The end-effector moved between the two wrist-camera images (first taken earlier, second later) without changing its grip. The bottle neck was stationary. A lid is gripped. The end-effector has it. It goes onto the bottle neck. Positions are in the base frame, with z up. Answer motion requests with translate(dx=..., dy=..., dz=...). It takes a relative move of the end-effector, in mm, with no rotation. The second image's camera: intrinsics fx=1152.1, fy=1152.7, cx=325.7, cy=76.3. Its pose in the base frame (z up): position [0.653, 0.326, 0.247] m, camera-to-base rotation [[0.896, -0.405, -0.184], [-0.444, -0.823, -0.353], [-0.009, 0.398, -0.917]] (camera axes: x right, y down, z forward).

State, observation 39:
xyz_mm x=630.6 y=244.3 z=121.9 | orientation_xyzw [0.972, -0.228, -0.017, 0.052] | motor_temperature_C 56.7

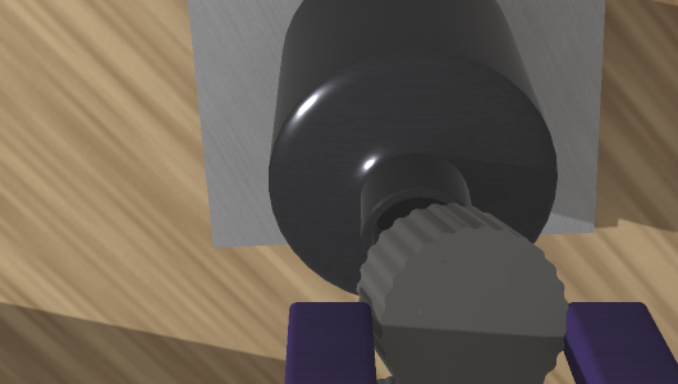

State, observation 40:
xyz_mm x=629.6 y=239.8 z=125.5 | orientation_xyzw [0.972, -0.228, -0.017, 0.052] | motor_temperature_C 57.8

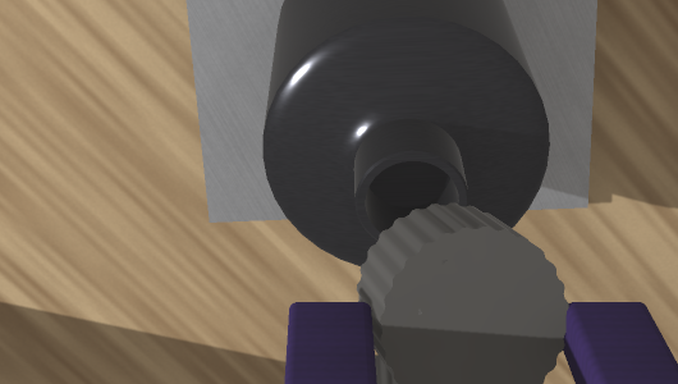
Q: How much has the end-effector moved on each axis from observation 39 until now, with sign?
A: x=-1.0 y=-4.5 z=3.6
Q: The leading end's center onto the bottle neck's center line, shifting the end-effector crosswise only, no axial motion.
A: translate(dx=-3.2, dy=-0.3, dz=0.0)
